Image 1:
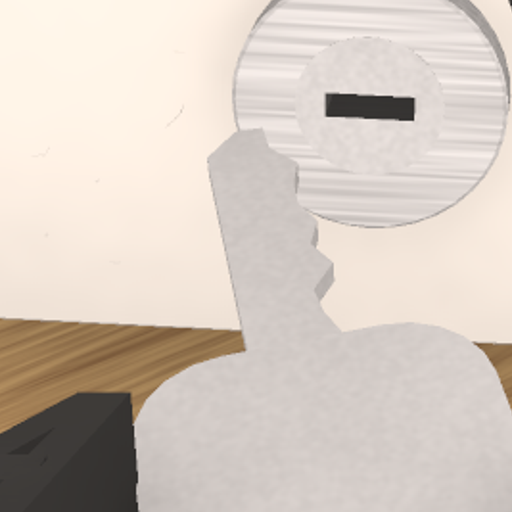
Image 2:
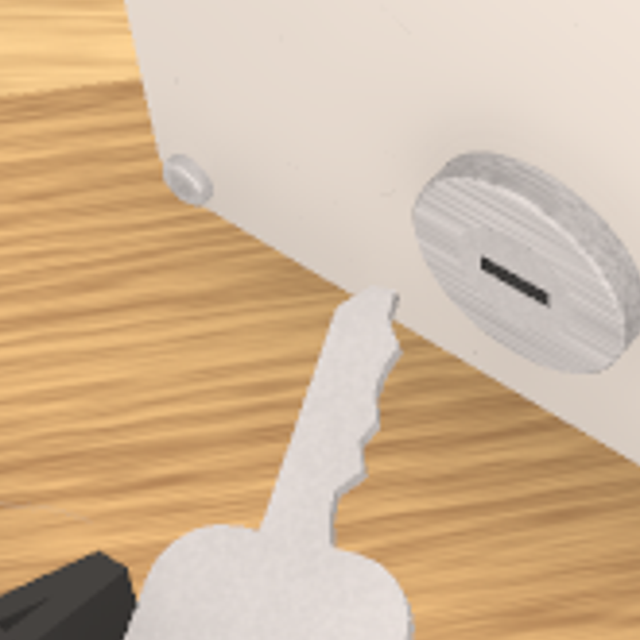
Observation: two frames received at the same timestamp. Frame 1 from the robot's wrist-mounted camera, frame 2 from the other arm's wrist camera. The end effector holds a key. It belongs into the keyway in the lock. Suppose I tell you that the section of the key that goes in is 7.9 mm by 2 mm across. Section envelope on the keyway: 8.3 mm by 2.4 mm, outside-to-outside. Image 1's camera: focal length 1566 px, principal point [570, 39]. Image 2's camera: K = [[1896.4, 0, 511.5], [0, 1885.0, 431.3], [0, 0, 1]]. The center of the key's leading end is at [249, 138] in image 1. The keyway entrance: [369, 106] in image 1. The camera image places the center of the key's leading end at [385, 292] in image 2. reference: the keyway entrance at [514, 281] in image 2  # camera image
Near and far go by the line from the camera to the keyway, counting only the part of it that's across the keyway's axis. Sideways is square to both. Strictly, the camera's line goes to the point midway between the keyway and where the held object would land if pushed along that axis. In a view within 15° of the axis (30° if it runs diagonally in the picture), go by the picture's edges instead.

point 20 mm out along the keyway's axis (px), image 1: [339, 205]
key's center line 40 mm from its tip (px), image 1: [337, 489]
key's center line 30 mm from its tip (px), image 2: [291, 574]
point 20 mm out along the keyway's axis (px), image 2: [392, 418]
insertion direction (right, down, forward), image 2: [0.58, -0.69, 0.44]
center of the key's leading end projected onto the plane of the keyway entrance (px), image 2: [437, 236]
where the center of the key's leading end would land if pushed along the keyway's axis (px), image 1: [267, 100]
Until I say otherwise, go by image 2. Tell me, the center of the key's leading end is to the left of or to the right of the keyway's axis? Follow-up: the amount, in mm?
left, 8.6 mm
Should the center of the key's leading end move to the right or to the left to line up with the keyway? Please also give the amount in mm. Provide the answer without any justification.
right, 8.6 mm
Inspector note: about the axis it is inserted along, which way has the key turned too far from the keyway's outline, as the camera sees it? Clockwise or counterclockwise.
counterclockwise
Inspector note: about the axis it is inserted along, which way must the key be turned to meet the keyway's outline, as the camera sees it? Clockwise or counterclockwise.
clockwise
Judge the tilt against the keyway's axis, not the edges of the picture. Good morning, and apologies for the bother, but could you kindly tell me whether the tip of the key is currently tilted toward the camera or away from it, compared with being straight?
Toward
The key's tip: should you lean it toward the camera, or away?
away
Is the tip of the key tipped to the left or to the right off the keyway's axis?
left
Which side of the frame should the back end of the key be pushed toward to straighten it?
Left
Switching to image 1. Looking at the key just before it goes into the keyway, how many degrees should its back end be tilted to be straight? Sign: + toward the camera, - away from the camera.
+6°
